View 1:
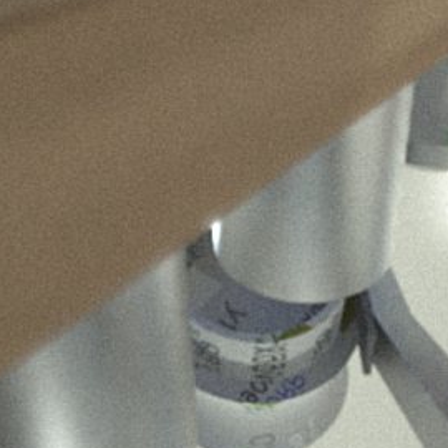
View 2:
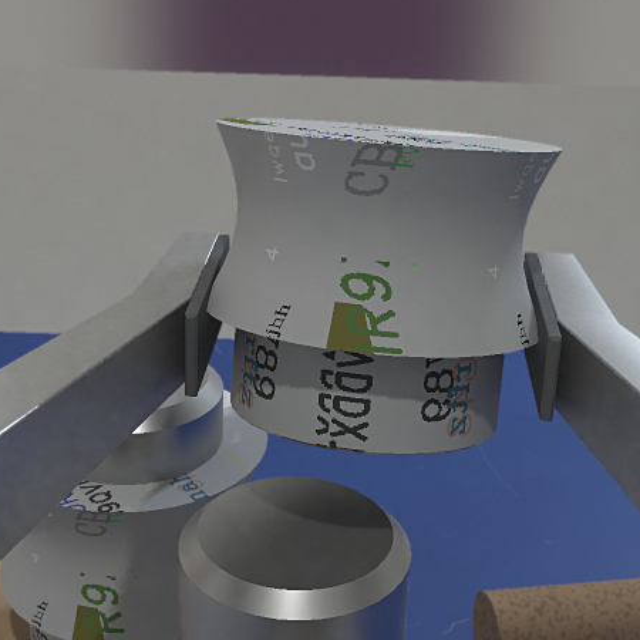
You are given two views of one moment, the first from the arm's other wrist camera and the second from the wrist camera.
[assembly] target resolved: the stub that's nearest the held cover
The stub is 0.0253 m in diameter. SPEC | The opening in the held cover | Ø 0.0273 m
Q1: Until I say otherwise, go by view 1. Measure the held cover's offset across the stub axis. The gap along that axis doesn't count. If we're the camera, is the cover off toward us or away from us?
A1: away from us
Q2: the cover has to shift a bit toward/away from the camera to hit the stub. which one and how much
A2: toward, 9.6 mm
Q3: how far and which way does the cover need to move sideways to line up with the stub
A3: 7.0 mm right
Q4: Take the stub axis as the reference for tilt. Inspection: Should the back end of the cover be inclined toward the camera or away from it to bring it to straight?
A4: The back end should be inclined 12° toward the camera.
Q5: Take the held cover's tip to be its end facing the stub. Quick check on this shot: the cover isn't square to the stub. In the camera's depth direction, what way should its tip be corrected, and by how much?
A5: Away from the camera, 12°
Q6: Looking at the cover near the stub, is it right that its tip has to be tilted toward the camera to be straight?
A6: No
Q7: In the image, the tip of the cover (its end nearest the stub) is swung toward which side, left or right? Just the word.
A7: right
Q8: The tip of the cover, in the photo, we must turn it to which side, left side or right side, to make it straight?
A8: left
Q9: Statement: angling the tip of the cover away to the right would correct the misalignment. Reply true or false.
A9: false
